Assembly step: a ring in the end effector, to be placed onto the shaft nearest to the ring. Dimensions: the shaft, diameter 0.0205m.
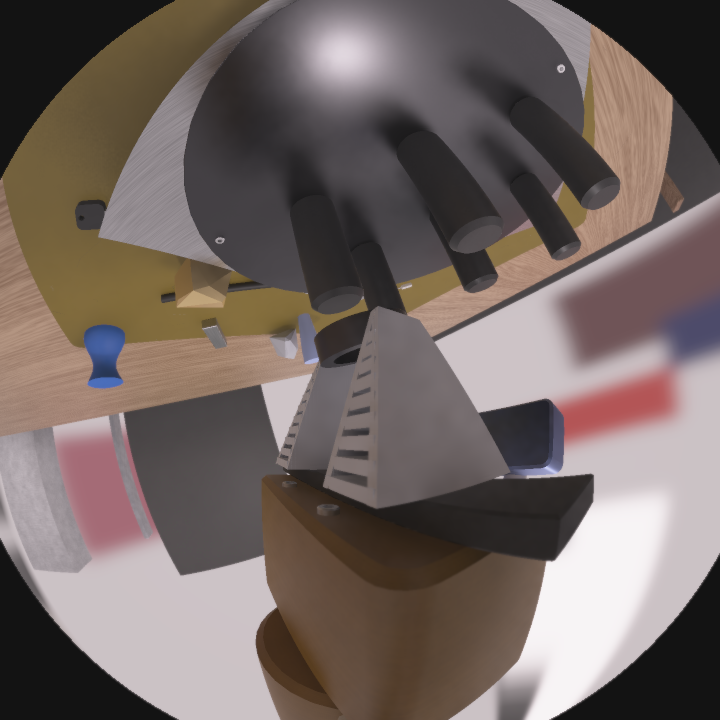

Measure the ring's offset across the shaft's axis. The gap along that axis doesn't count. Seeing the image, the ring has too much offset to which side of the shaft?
The right
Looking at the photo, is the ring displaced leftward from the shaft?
No
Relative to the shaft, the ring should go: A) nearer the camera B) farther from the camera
B
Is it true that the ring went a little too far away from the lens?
No
